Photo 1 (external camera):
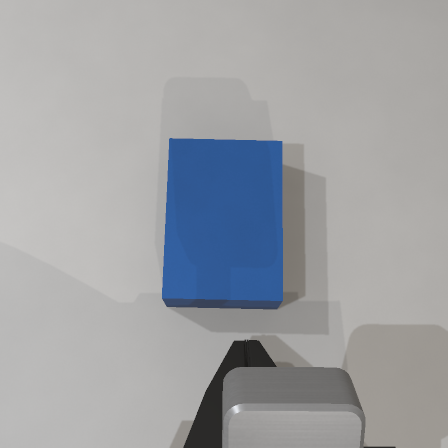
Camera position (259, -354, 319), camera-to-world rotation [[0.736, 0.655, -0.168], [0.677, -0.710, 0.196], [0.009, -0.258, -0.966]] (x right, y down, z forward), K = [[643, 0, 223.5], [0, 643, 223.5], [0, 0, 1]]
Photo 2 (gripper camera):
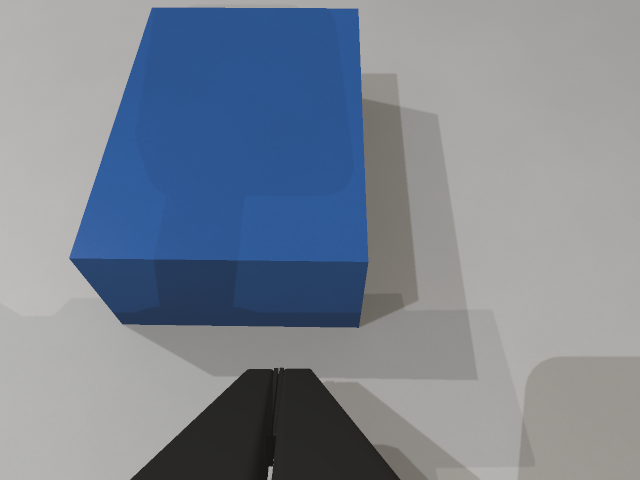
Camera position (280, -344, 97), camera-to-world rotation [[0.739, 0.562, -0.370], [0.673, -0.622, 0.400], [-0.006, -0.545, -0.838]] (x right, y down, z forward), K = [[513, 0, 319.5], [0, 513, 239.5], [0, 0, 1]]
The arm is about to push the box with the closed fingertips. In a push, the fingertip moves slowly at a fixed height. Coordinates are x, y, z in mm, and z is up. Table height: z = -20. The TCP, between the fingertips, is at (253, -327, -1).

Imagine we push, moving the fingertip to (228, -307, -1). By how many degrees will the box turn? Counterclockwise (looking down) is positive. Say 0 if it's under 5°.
0
